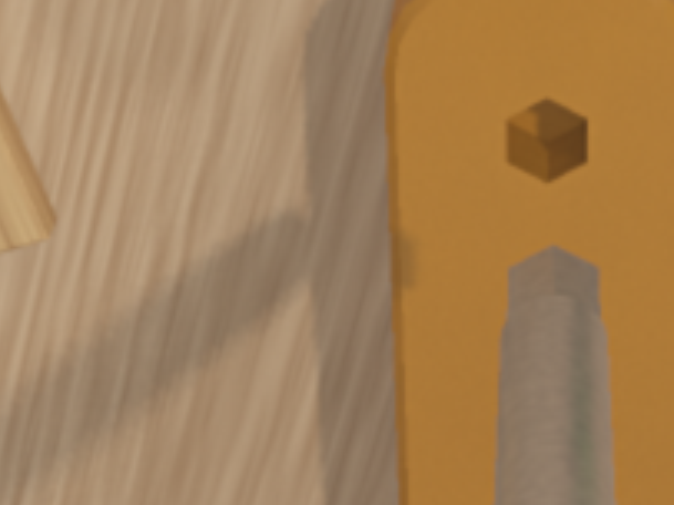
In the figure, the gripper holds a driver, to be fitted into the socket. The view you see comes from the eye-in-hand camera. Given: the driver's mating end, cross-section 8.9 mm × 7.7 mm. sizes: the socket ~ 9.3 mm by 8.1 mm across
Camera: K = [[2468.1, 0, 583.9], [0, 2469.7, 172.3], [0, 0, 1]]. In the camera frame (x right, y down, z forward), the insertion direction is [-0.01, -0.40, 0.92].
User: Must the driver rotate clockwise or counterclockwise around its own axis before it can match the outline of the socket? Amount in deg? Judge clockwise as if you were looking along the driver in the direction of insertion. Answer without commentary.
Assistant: 0°
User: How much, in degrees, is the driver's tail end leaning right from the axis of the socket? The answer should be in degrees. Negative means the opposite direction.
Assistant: 0
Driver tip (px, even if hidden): (553, 288)
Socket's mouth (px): (547, 140)
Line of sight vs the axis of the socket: 23°
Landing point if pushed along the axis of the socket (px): (553, 136)
